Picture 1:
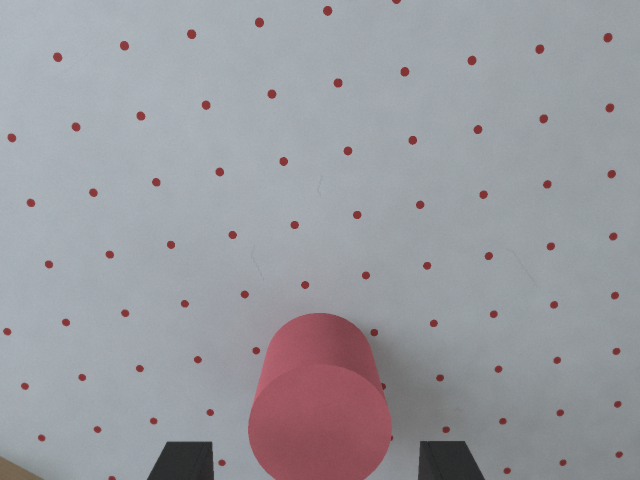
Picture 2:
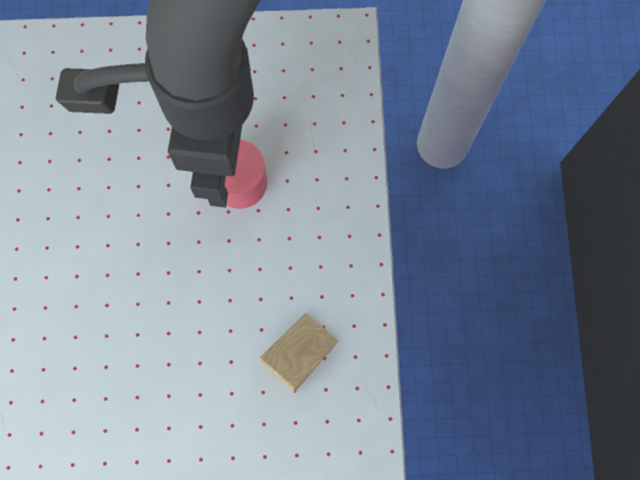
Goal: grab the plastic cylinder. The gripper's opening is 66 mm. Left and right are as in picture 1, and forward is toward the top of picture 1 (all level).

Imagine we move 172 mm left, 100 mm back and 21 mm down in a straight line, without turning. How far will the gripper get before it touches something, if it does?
All the way
